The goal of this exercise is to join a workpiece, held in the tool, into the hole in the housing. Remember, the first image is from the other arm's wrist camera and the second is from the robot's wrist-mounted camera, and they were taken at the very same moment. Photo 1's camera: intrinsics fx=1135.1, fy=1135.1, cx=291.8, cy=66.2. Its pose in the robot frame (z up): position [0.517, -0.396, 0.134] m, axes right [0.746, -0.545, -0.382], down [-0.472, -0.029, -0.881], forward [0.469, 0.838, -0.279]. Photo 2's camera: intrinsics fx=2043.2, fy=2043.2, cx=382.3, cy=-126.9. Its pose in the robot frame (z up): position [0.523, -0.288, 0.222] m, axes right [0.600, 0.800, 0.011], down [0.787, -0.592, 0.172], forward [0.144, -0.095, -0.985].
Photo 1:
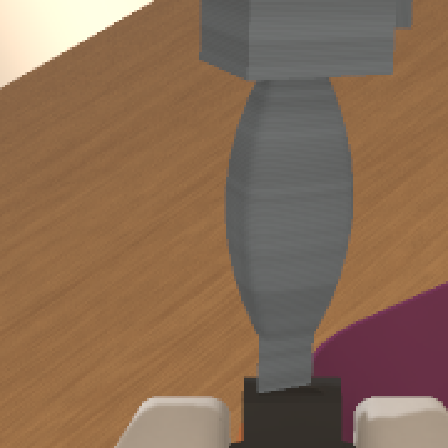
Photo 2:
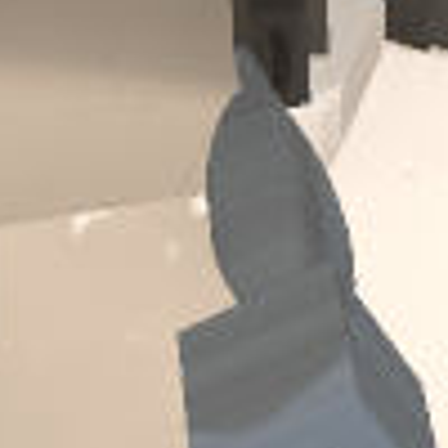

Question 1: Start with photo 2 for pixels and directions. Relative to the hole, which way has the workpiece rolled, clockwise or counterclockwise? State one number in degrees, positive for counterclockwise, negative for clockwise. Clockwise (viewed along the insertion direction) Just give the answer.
25
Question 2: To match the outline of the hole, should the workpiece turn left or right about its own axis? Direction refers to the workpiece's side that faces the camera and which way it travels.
Right
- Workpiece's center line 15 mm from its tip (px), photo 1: [289, 214]
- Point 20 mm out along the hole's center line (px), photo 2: [283, 257]
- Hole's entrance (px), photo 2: [280, 60]
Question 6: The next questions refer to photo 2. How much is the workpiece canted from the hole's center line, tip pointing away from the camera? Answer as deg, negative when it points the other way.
-2
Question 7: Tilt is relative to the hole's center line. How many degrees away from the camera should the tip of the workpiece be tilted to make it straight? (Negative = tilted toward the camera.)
2°
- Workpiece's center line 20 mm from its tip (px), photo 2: [287, 270]
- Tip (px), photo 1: [282, 387]
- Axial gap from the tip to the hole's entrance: 1.4 mm
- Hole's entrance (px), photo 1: [292, 389]
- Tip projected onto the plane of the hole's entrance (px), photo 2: [253, 52]
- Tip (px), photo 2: [253, 64]
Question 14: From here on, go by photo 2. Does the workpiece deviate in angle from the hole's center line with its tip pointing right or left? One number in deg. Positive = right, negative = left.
-6
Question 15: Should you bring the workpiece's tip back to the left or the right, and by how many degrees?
The right, 6°
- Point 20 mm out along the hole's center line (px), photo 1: [292, 170]
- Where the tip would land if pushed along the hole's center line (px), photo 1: [283, 401]
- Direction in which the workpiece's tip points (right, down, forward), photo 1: [-0.03, 0.99, 0.16]
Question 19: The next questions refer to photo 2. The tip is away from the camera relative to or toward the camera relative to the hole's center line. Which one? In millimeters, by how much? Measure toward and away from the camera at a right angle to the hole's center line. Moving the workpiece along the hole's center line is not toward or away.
0.7 mm toward
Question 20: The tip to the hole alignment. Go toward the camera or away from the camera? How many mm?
0.7 mm away
